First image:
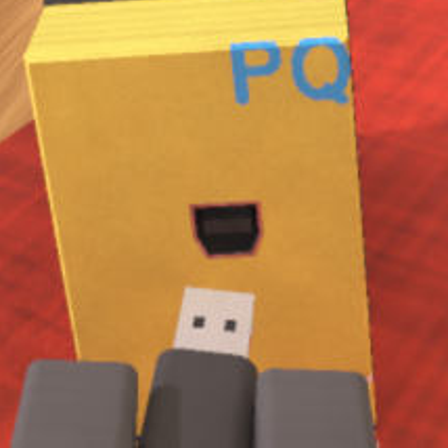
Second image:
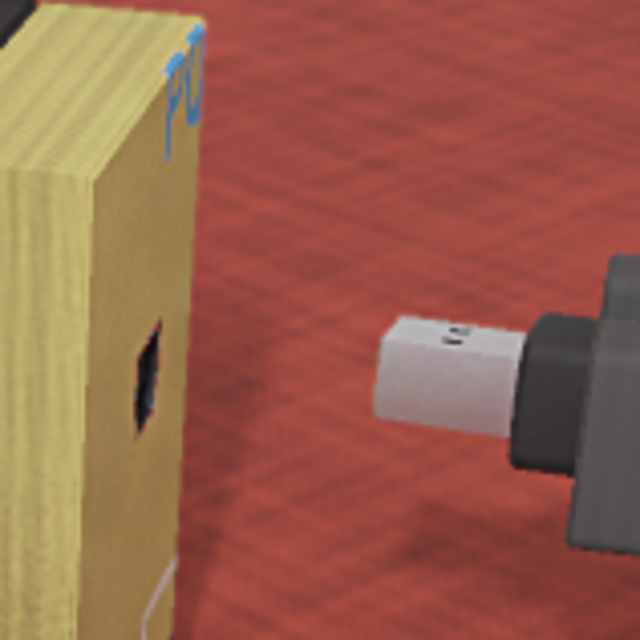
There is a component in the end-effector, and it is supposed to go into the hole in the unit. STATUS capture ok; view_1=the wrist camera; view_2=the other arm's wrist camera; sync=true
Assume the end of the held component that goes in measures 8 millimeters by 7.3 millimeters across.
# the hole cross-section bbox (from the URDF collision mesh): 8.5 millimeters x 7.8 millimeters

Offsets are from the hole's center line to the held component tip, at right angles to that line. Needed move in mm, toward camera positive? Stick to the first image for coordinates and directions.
-3.9 mm

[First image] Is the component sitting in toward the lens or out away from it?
in

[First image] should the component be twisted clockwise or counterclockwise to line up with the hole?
counterclockwise

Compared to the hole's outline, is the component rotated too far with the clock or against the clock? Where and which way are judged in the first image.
with

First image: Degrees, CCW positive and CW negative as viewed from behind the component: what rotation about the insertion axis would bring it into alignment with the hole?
8°

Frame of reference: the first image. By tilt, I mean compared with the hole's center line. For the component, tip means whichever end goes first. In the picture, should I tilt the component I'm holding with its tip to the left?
Yes

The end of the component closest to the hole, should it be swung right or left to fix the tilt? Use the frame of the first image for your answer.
It should be swung left.
